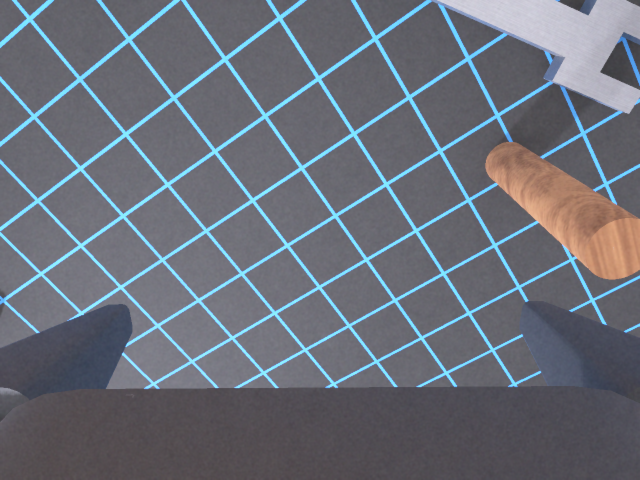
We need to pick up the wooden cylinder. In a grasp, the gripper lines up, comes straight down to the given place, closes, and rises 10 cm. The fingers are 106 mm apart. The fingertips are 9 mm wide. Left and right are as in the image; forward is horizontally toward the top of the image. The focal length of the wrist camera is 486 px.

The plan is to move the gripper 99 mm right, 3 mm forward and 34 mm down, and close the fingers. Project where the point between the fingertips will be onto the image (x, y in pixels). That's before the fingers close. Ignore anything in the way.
[622, 252]

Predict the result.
It's held firmly, and lifts cleanly.
